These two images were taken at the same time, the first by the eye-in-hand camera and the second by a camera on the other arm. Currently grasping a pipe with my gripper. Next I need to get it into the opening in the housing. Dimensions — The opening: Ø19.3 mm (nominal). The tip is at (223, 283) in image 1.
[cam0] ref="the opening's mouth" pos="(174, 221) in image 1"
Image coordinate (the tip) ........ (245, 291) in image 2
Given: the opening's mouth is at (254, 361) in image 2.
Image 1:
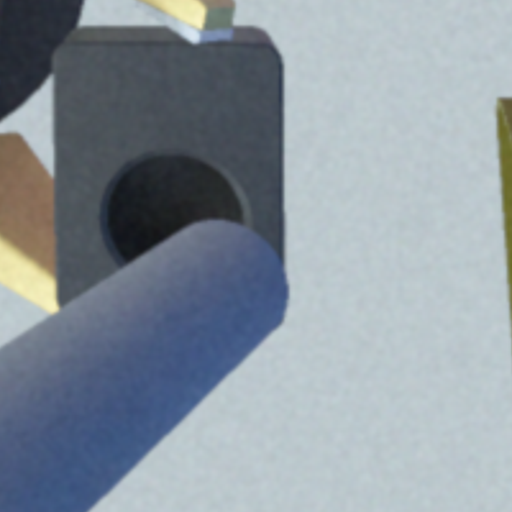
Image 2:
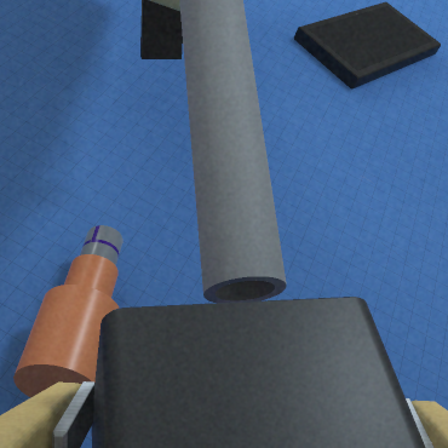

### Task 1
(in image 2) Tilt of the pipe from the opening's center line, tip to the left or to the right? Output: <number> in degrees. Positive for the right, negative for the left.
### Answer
-6.7
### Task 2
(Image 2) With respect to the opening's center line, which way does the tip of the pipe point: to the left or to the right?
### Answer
Left
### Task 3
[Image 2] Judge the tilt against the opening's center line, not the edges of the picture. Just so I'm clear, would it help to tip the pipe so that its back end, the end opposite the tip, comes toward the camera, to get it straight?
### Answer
No
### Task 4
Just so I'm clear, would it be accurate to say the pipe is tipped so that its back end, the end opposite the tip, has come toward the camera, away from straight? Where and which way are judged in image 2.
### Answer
Yes
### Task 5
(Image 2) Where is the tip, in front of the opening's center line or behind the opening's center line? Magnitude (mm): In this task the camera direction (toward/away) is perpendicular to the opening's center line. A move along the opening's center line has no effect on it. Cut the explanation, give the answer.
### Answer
Behind, 7.1 mm
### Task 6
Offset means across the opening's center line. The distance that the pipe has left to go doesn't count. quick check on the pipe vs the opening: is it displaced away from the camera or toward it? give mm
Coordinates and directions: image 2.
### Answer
away from the camera, 7.1 mm
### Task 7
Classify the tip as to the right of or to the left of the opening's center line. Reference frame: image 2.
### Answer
Right
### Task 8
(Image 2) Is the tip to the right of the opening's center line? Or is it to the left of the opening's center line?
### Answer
Right
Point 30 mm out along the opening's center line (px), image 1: (172, 274)
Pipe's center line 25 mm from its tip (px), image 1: (157, 335)
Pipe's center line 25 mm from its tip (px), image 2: (232, 179)
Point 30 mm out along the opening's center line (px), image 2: (223, 228)
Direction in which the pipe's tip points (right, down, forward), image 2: [0.11, 0.84, -0.54]
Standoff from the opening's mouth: 19.1 mm
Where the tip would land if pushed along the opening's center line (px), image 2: (266, 379)
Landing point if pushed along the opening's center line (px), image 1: (220, 247)
